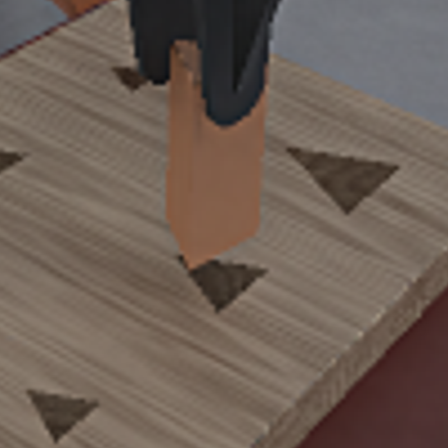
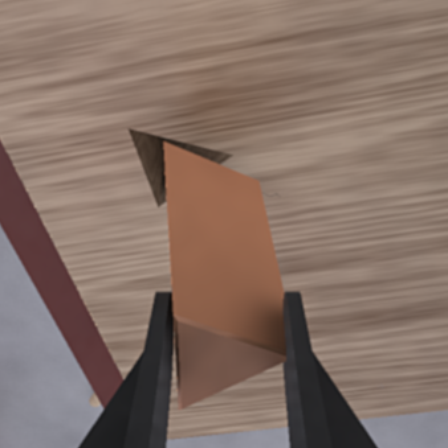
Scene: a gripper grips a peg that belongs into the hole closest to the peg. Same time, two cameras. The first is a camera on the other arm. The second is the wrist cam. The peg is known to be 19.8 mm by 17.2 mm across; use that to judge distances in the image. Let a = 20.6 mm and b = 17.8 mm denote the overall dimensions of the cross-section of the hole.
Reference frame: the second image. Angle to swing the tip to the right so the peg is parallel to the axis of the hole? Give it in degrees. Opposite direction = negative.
6

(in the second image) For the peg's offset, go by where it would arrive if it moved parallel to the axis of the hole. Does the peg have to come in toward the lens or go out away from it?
out

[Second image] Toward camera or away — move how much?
2.0 mm away from the camera.

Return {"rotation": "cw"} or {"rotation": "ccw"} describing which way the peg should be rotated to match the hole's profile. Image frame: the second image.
{"rotation": "ccw"}

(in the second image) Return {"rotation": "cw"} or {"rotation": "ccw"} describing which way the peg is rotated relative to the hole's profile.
{"rotation": "cw"}

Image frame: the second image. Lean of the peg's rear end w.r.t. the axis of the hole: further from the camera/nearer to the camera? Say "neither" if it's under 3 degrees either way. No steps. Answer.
Nearer

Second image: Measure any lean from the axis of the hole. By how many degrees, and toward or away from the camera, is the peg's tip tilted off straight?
6 degrees, away from the camera.
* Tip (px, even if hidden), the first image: (204,241)
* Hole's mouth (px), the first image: (220,278)
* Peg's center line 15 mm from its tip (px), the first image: (206,180)
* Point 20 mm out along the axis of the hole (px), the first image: (238,199)
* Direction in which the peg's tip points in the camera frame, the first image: [0.04, 0.81, 0.58]
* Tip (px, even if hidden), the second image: (197,182)
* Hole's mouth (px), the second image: (173,164)
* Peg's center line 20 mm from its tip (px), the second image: (205,256)
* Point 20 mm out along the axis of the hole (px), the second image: (164,240)
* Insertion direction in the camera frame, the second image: [0.02, -0.62, 0.79]
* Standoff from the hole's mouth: 6.9 mm
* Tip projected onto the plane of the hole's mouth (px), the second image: (198,158)
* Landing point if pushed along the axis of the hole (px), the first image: (198,268)

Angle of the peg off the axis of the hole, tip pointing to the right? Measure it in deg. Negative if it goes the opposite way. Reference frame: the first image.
8

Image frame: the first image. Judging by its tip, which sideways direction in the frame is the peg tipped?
Right

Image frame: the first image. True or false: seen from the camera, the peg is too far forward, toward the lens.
False

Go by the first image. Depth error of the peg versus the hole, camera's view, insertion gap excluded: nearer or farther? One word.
farther
